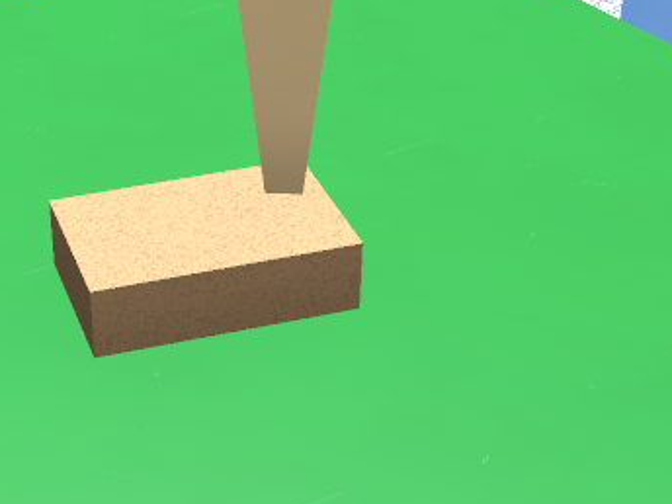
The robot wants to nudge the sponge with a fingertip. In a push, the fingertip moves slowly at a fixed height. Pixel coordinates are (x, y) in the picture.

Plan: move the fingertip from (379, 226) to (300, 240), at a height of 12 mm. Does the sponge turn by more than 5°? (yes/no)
no
